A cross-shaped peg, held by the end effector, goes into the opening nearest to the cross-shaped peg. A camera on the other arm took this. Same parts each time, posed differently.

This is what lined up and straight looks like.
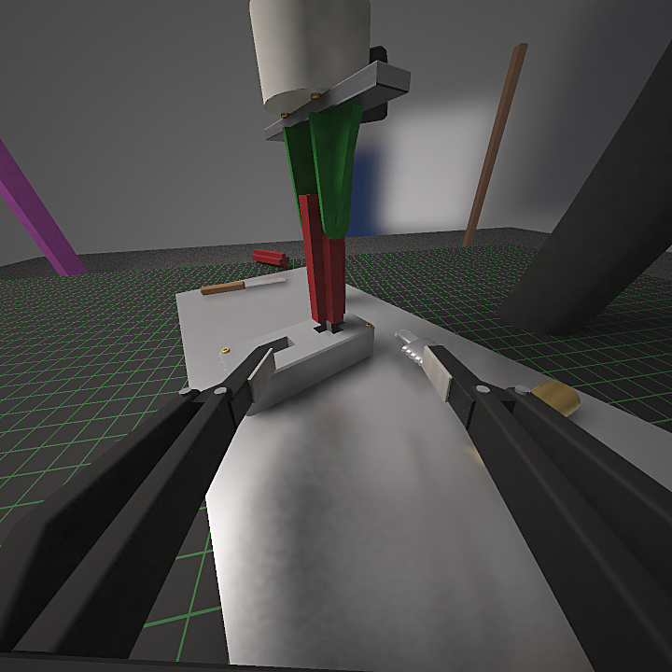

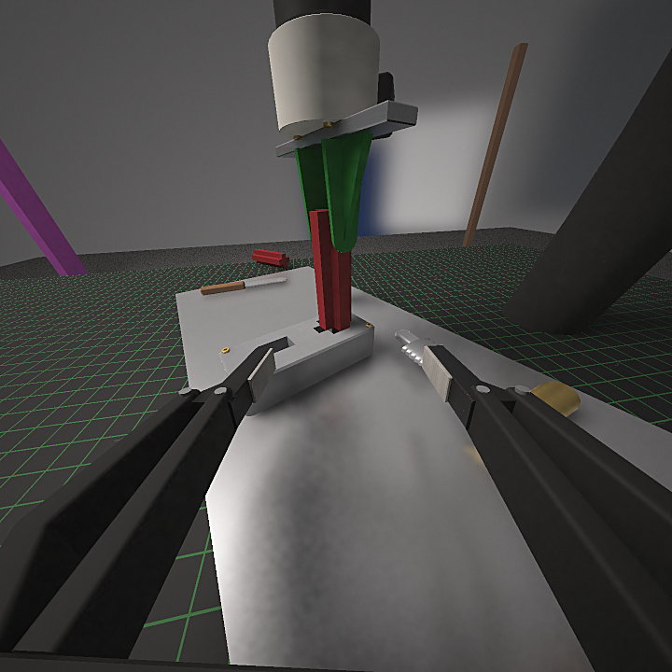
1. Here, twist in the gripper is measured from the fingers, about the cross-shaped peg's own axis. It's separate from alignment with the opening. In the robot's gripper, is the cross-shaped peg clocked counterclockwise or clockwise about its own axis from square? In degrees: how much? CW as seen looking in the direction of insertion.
0 deg

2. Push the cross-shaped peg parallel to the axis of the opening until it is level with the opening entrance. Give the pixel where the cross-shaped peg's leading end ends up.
(335,323)

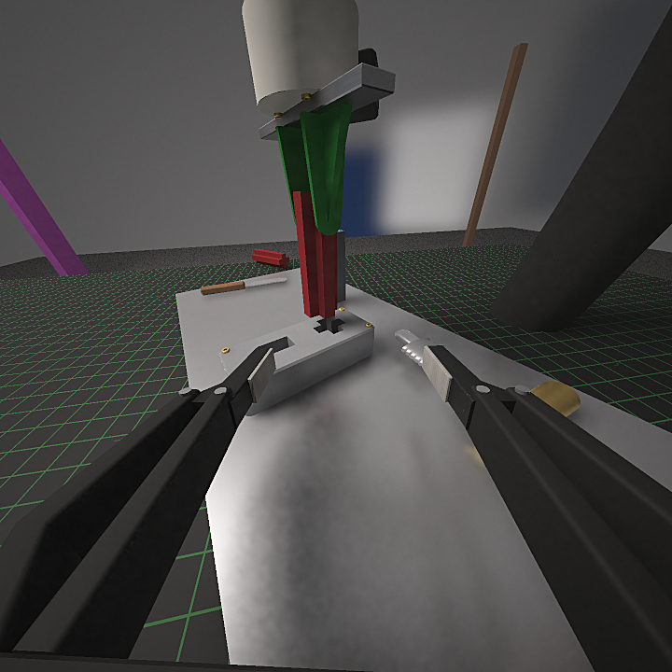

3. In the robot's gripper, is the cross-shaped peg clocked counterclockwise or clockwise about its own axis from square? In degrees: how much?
0 deg

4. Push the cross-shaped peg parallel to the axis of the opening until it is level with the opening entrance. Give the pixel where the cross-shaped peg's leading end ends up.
(322,322)

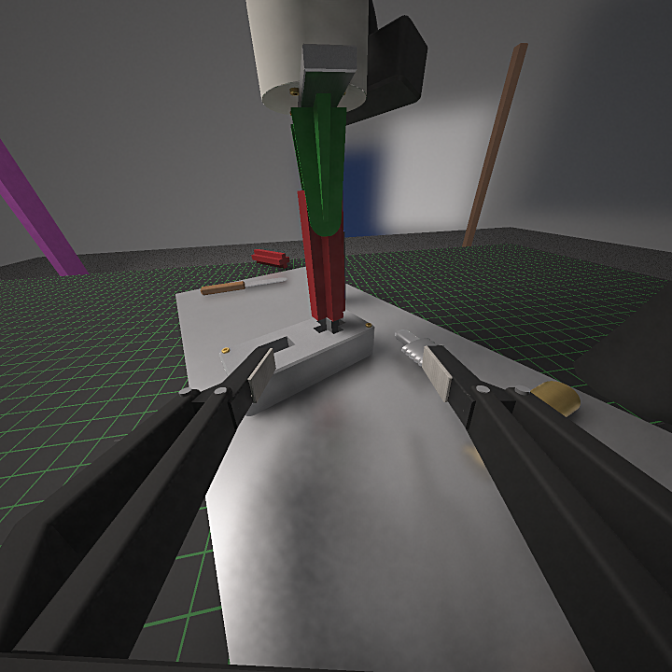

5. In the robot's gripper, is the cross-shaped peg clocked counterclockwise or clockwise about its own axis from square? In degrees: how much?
26 deg counterclockwise

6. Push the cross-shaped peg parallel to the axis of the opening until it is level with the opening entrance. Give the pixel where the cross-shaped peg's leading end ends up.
(329,325)
